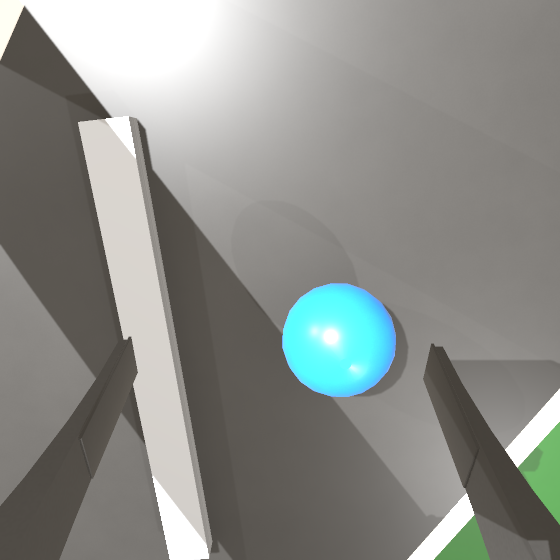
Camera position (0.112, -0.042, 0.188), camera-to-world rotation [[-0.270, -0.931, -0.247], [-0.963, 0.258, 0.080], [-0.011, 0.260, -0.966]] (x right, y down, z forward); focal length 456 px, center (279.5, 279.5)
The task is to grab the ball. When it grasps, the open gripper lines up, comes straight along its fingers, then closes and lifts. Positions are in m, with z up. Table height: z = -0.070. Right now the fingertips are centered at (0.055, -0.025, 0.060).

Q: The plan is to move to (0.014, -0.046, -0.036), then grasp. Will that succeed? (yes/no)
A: yes
